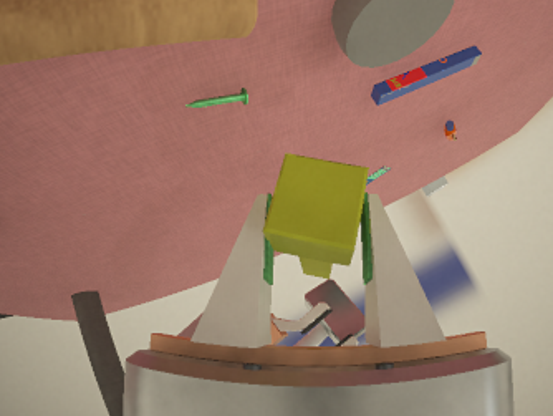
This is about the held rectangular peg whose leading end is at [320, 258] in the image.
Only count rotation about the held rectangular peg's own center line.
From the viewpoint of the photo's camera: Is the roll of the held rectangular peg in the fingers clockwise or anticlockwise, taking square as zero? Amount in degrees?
clockwise, 12.4°
